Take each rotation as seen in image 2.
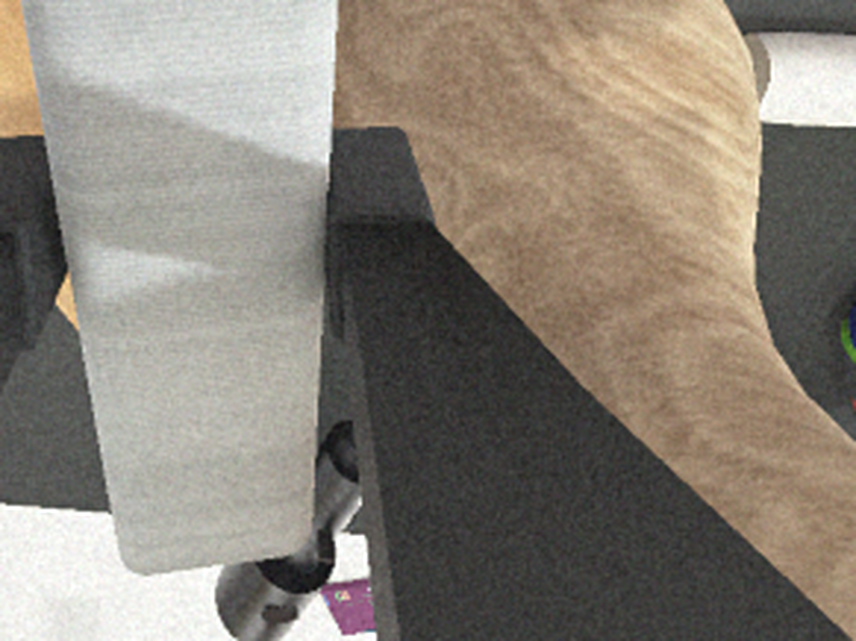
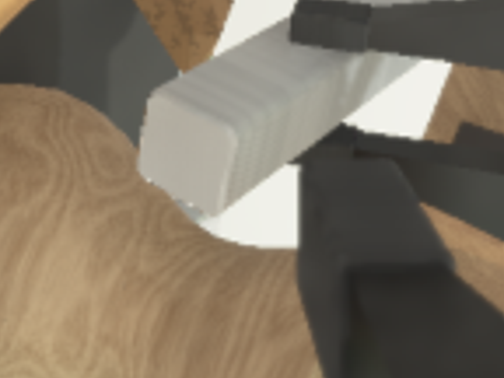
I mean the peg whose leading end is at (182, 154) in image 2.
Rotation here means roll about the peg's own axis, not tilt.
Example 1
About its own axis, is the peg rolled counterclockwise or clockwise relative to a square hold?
clockwise
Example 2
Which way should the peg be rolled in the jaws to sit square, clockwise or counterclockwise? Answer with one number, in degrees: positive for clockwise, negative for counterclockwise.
-7
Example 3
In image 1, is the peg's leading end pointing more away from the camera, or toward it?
away
